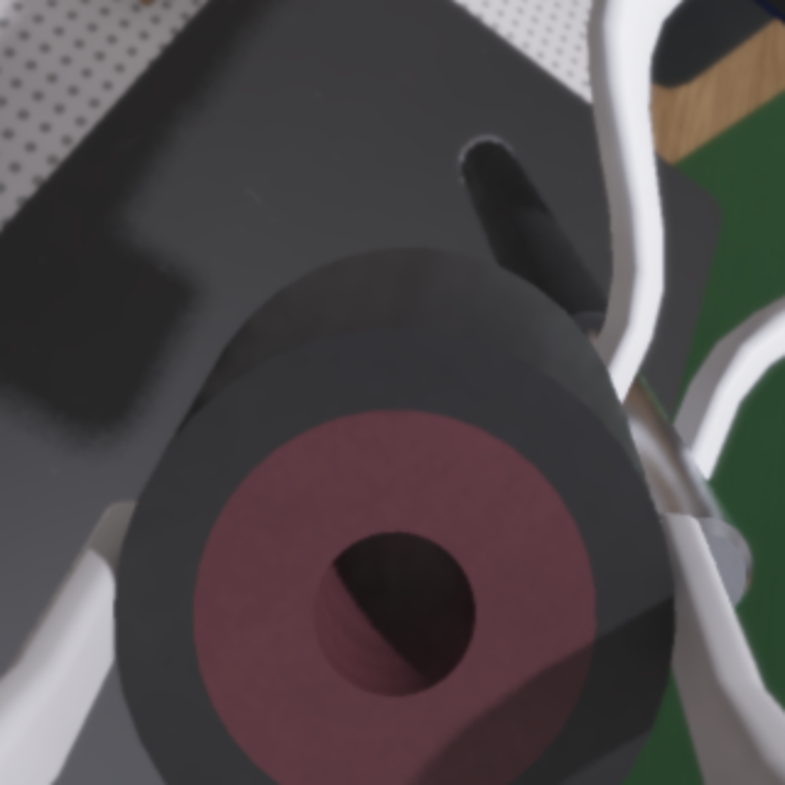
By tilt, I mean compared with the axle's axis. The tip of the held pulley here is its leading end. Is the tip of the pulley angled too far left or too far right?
Too far right
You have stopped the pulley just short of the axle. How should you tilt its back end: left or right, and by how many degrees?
Right, 5°
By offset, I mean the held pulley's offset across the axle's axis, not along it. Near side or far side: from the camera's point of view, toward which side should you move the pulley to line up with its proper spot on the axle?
Far side
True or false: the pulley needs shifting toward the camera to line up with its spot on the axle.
False
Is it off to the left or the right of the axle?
left
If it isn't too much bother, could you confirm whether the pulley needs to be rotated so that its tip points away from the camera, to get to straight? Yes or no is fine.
No
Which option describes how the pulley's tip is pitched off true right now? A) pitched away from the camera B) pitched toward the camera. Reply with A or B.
A
